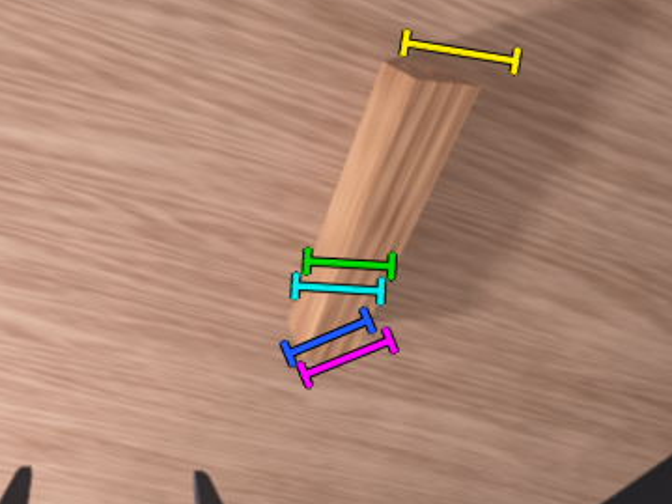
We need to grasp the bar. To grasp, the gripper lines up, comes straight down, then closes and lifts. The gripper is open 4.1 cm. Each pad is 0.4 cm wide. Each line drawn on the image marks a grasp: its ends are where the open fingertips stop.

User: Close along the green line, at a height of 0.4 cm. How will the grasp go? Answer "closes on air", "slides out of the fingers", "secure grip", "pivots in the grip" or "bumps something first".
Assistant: secure grip
